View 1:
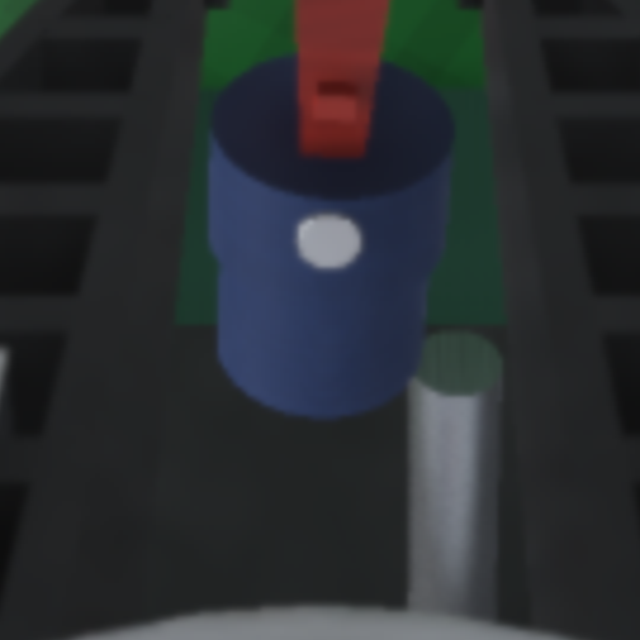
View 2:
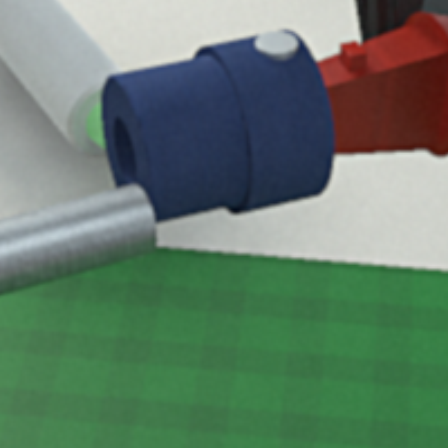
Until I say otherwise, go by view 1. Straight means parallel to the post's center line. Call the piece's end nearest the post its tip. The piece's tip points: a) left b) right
a

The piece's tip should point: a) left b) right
b

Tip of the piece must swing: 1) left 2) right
2

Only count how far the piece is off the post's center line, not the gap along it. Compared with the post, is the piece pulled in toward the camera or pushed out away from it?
Pulled in

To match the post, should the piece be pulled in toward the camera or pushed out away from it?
Pushed out

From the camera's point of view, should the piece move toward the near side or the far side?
Toward the far side.

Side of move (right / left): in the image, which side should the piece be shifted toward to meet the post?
Right

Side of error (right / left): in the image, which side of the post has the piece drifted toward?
Left

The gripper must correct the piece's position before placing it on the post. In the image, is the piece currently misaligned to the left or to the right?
To the left
